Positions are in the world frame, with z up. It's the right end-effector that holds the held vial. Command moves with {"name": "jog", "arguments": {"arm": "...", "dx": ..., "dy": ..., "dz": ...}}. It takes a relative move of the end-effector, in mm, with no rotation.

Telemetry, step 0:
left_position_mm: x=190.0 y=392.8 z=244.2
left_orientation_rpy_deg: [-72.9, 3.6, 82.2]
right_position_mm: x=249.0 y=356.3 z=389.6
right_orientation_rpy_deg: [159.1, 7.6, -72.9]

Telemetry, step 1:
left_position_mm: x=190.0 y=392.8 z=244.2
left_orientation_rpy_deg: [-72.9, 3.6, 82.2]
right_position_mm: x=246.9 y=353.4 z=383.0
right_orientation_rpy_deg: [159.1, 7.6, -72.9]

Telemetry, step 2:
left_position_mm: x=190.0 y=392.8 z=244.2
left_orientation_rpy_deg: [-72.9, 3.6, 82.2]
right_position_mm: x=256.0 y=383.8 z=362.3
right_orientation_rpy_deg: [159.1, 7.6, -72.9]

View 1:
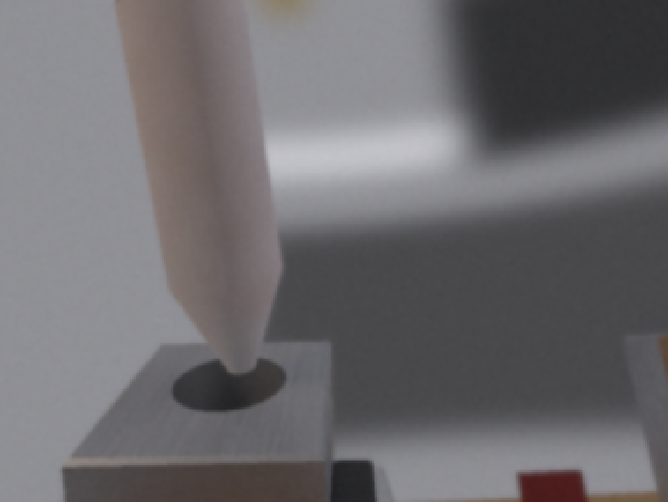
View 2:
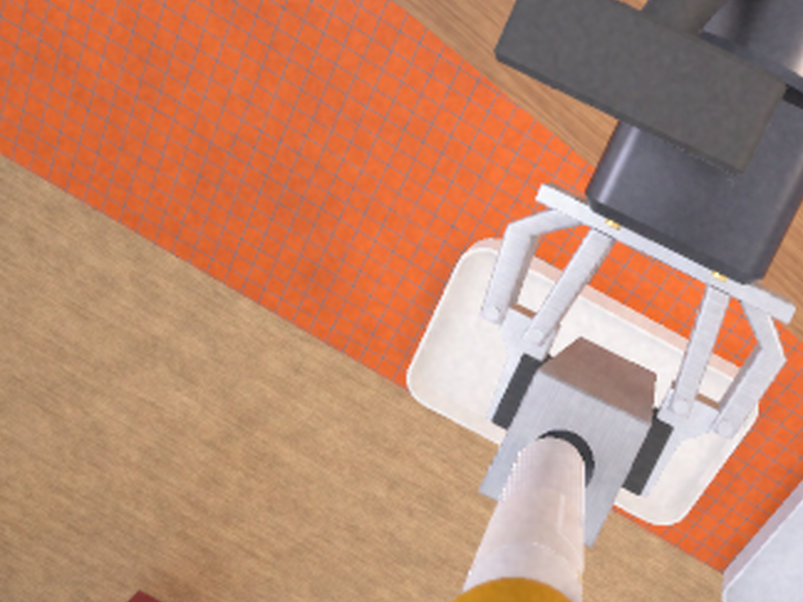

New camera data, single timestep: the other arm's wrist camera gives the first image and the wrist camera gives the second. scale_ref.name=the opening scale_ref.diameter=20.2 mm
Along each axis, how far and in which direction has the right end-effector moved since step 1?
x=9.1 y=30.4 z=-20.7
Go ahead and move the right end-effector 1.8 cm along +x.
{"name": "jog", "arguments": {"arm": "right", "dx": 18.0, "dy": 0.0, "dz": 0.0}}
